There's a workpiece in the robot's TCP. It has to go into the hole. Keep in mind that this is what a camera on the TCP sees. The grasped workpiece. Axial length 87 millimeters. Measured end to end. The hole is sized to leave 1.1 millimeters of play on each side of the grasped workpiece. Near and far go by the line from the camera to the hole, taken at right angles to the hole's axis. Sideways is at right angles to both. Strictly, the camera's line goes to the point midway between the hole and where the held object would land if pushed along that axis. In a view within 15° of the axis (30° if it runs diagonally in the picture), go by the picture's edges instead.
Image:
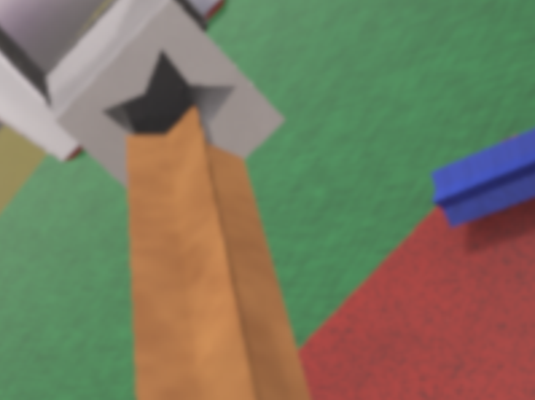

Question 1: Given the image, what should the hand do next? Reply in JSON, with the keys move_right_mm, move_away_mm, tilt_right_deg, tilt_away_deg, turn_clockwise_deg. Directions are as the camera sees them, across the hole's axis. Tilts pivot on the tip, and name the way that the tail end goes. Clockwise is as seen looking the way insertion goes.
{"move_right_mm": 1.9, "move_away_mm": -0.7, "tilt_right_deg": 7, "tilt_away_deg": -2, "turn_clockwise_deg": -20}
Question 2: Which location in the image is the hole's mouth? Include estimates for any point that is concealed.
(171, 120)
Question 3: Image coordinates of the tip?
(180, 164)
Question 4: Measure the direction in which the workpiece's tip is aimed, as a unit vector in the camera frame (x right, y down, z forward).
[-0.02, -0.57, 0.82]
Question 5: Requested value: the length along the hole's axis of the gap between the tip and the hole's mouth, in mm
17.9 mm
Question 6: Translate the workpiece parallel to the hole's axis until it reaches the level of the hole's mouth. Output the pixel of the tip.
(162, 130)
